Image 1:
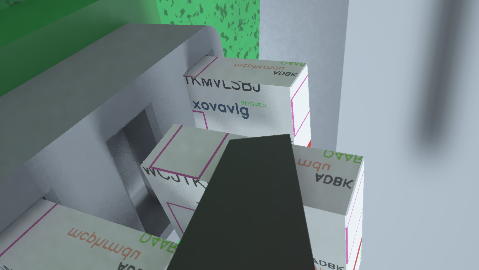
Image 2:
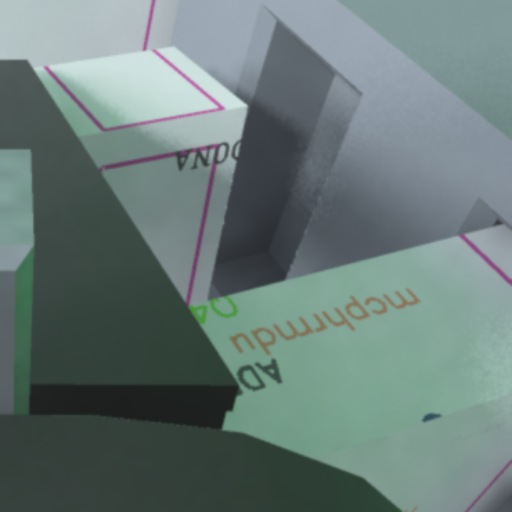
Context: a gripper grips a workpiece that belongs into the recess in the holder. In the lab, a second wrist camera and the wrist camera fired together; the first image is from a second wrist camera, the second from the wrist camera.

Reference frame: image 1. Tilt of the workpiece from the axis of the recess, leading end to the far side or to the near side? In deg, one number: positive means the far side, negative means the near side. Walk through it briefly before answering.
If it were straight, the workpiece would be seen about 58° from end-on
It's seen about 58° from end-on
Its back end leans 58 - 58 = 0°
Answer: 0
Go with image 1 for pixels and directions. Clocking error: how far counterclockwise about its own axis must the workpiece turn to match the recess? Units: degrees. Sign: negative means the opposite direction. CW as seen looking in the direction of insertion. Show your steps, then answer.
Across its leading end, its midline runs from (166, 216) to (194, 175)
Matched to the recess, that would run from (165, 214) to (194, 177)
So it's rolled about 7° counterclockwise
Answer: -7
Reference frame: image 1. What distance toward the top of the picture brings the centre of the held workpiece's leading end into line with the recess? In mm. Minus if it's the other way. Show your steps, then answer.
Leading end at (181, 195), recess at (152, 183)
Gap along the axis ≈ 13.9 mm
Pushed straight in, it lands at (149, 186)
Its miss has a component of 4.5 px toward the bottom of the picture
Scale that way ≈ 2.8 px/mm
Offset = 4.5 / 2.8 = 1.6 mm
Answer: 1.6
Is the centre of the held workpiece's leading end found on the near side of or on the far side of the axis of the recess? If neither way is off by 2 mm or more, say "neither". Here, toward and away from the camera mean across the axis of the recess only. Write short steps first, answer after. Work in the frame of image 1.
Image 1: leading end at (181, 195), recess at (152, 183)
Image 2: leading end at (184, 226), recess at (255, 200)
Let g be the gap along the axis, d the offset away from image 1's camera, and s the offset downward in image 1
s ≈ 1.6 mm
In image 1 it looks 10.4 mm out along the axis: 0.8 g + 0.6 d = 10.4
In image 2 it looks 1.5 mm across the axis (down is positive): -0.99 d + 0.14 s = 1.5
Solving: g = 14.0 mm, d = -1.3 mm
Answer: neither
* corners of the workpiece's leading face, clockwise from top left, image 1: (172, 123), (210, 215), (187, 255), (139, 166)
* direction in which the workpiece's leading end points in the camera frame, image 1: [-0.89, -0.15, 0.43]
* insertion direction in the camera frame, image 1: [-0.89, -0.15, 0.43]
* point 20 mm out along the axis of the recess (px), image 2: (142, 225)
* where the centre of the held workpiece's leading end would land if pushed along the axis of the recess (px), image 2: (262, 208)
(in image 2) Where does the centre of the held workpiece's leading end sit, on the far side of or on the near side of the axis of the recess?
near side
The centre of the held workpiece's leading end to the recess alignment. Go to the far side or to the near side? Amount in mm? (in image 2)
1.4 mm to the far side
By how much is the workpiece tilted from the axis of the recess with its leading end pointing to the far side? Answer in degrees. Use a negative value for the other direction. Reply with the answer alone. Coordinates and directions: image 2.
0
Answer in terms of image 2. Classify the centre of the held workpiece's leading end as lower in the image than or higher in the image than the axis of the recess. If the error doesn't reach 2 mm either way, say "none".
none
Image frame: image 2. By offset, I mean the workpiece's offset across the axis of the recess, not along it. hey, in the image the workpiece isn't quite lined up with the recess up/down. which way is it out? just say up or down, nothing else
down
